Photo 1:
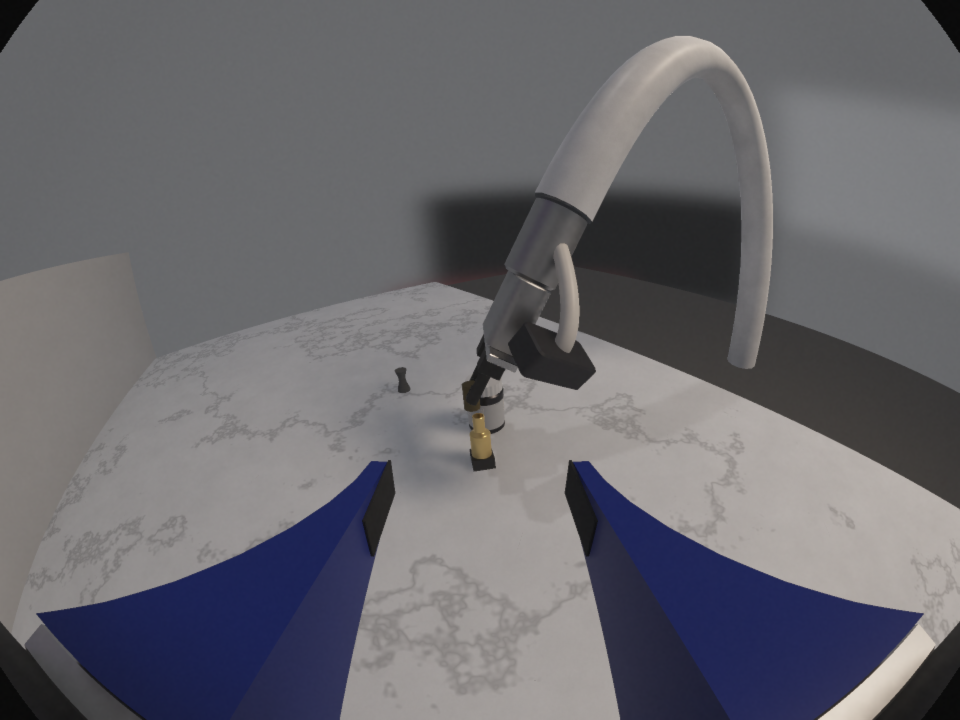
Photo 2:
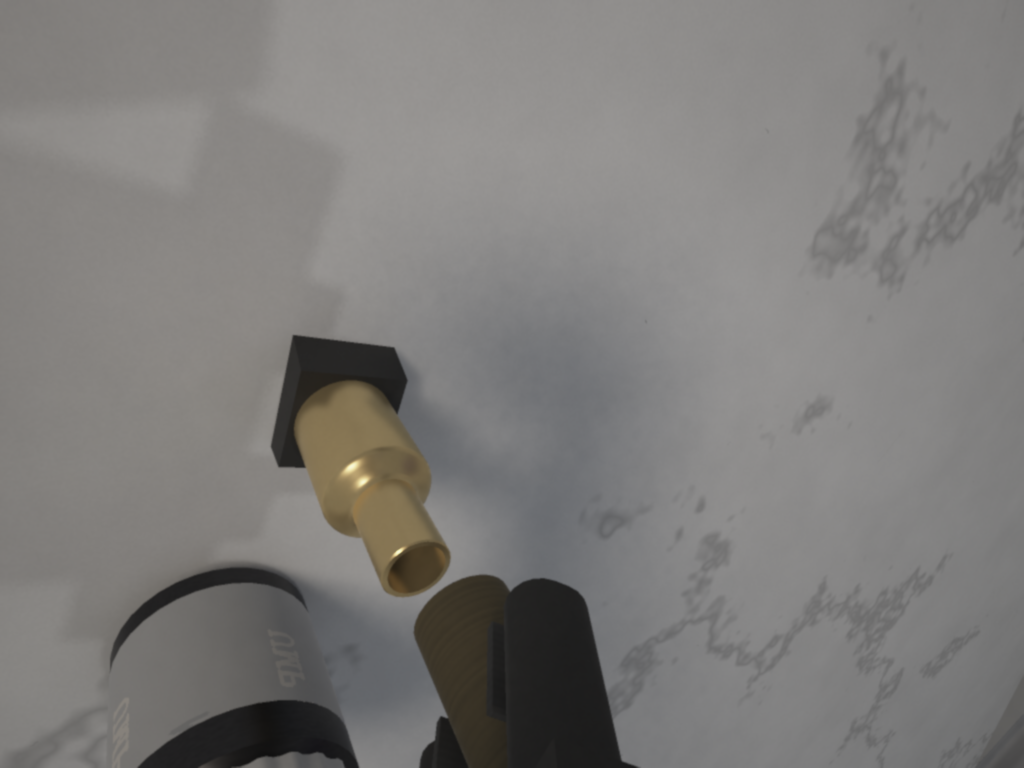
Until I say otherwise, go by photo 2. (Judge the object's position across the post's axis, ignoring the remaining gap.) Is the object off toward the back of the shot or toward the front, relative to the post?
Toward the back
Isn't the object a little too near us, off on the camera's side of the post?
No
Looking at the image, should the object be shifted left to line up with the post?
Yes
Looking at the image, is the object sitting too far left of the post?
No
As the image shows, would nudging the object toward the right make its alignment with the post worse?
Yes
